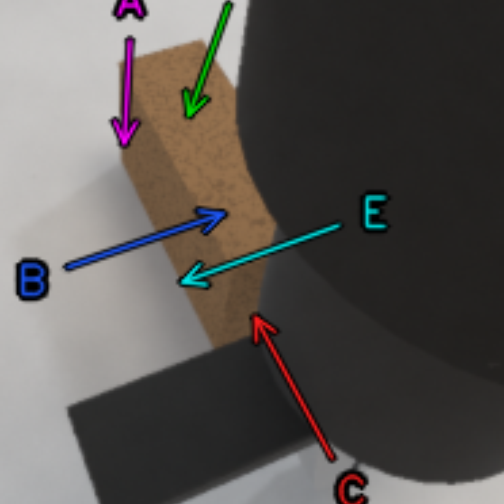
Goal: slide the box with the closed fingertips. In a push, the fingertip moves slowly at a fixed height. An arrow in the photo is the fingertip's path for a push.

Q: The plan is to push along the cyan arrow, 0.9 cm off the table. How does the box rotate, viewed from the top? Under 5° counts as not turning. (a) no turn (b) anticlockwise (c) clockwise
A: c
